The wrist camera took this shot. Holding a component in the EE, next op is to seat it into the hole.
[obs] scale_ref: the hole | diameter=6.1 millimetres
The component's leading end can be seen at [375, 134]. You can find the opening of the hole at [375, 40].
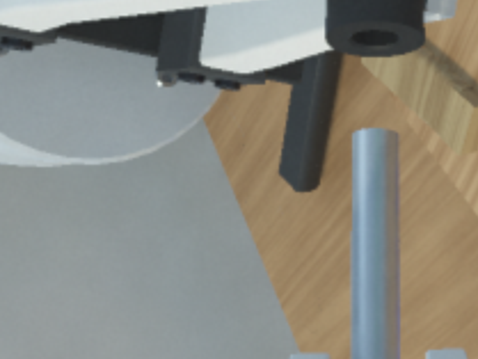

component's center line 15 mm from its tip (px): [375, 253]
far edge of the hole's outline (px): [375, 48]
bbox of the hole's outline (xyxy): [351, 31, 399, 48]
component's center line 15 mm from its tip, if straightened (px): [375, 253]
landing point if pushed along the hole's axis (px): [375, 48]
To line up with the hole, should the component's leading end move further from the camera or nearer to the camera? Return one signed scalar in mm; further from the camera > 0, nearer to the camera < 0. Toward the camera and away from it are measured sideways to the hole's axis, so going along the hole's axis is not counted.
-3.0
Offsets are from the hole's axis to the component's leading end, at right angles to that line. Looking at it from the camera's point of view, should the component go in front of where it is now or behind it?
front
